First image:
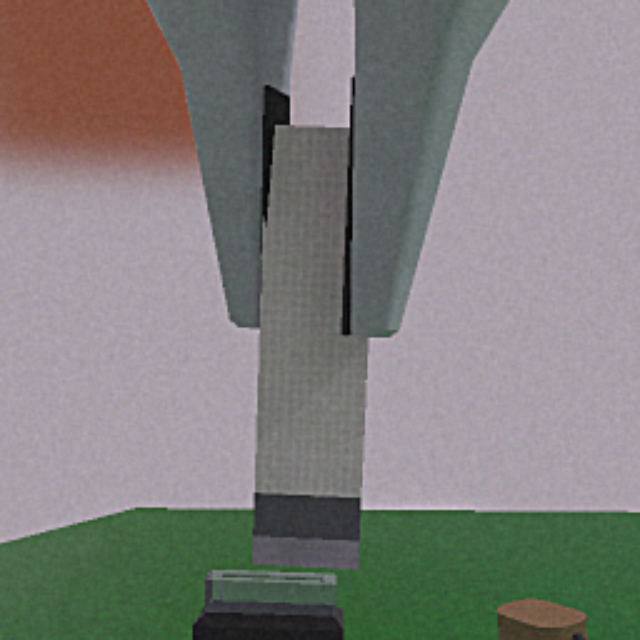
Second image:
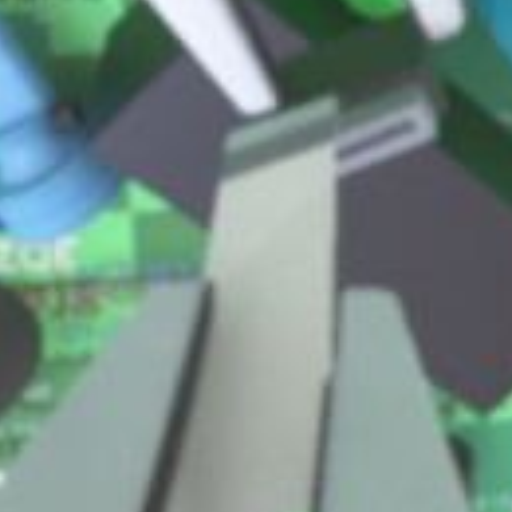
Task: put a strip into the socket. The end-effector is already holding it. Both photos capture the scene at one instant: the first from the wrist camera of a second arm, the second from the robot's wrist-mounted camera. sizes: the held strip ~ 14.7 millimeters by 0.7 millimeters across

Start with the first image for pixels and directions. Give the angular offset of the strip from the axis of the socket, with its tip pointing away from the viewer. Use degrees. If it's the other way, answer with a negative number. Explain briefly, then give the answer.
If it were straight, the strip would be seen about 75° from end-on
It's seen about 75° from end-on
Its back end leans 75 - 75 = 0°
=> 0
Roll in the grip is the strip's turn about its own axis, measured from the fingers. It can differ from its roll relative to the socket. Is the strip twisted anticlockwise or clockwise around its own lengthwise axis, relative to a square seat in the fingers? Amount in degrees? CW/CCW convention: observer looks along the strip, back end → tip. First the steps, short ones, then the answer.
Across its tip, its midline runs from (252, 563) to (358, 568)
Square in the fingers, that would run from (260, 558) to (352, 574)
So it's rolled about 25° anticlockwise
=> anticlockwise, 25°
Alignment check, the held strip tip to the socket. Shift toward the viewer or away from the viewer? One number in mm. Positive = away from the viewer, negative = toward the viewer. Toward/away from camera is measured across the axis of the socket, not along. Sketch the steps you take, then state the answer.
The first image: tip at (305, 566), socket at (272, 576)
The second image: tip at (282, 116), socket at (360, 146)
Let g be the gap along the axis, d the offset away from the first image's camera, and s the offset to the right in the first image
s ≈ 4.7 mm
In the first image it looks 1.5 mm out along the axis: 0.96 g + 0.28 d - 0.01 s = 1.5
In the second image it looks -4.0 mm out along the axis: 0.57 g + 0.72 d + 0.39 s = -4.0
Solving: g = 5.2 mm, d = -12.2 mm
=> +12.2
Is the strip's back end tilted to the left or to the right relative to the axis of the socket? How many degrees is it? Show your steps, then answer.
Tip at (305, 566)
50 mm back along its center line: (319, 195)
If it were straight, that would be at (319, 195)
The difference has a component of 0.0 px to the left
At about 7.61 px/mm, that's 0.0 / 7.61 = 0.0 mm
Its back end leans asin(0.0 / 50) = 0° that way
=> 0°
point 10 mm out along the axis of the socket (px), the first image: (275, 513)
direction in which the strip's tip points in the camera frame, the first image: [-0.05, 0.99, 0.09]
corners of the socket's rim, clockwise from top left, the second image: (304, 163), (411, 120), (417, 130), (310, 172)
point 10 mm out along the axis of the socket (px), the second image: (361, 192)
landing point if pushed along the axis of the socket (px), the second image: (284, 95)
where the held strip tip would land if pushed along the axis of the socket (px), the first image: (303, 601)
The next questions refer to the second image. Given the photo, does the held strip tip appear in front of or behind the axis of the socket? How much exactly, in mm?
in front, 7.7 mm
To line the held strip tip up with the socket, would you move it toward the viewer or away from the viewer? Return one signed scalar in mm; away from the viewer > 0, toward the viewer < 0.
+7.7
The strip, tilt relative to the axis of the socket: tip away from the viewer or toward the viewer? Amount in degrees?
0°
